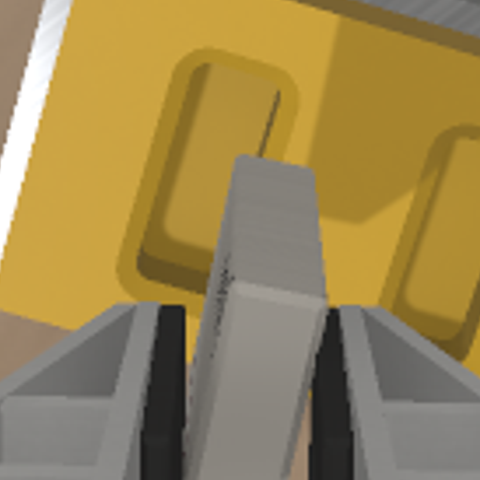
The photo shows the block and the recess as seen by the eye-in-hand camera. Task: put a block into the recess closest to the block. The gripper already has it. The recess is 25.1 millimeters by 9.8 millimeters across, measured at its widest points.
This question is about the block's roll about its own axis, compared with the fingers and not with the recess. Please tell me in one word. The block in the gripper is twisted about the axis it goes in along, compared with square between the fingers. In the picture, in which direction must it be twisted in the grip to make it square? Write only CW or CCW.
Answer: CCW

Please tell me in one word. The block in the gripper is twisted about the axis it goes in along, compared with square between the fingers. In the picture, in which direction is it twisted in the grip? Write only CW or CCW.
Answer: CW

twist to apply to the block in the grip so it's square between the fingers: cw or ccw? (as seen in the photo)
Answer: ccw

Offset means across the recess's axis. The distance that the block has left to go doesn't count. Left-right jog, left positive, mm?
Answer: 4.8 mm

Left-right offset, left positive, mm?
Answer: -4.8 mm

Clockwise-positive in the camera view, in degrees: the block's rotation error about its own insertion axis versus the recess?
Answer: -5°
